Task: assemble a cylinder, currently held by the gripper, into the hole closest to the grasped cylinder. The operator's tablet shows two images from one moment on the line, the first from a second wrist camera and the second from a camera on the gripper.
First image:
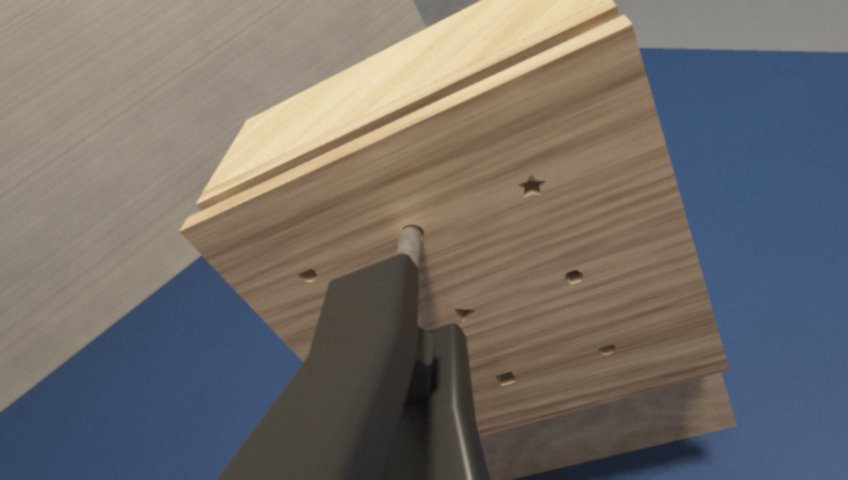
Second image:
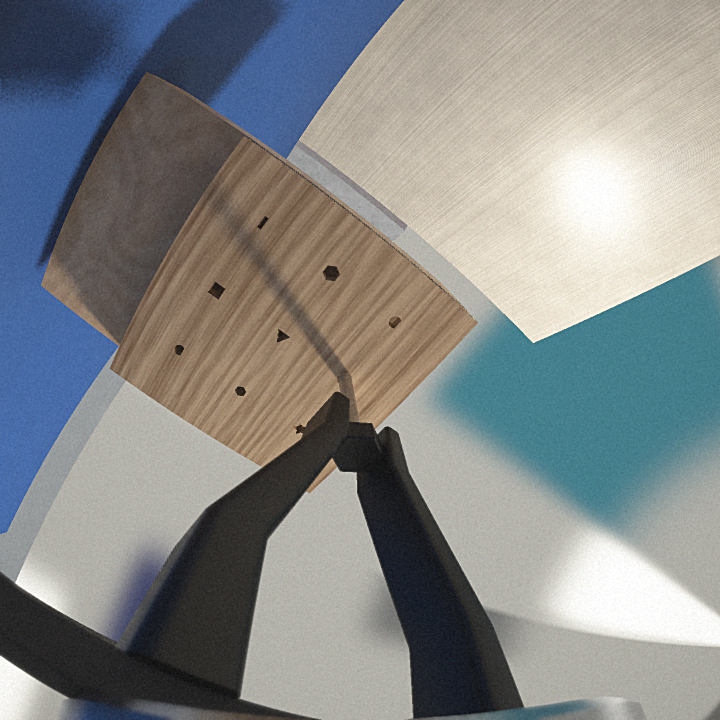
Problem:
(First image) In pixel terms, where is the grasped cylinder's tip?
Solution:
(410, 236)
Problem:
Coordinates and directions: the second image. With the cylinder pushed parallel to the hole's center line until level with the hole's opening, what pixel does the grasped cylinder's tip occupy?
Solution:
(344, 378)
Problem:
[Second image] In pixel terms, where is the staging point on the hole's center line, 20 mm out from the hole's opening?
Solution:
(345, 410)
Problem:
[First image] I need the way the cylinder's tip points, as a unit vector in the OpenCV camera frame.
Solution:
[0.06, -0.55, 0.83]
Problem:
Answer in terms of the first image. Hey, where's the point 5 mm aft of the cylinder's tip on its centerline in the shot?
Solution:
(408, 249)
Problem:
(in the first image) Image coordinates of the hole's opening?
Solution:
(412, 233)
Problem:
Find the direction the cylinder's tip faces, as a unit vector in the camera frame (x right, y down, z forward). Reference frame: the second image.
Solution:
[-0.11, -0.47, 0.87]
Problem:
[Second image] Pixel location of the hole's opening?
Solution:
(344, 379)
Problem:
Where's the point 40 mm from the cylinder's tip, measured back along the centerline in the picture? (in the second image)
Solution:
(357, 454)
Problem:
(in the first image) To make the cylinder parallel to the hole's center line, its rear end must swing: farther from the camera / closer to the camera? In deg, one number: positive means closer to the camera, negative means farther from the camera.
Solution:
-3.7
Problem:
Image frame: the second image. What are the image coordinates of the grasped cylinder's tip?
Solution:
(344, 378)
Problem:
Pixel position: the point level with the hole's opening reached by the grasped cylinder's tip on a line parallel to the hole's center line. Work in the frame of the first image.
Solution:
(410, 235)
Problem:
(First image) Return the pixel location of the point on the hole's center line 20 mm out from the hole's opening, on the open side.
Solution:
(408, 297)
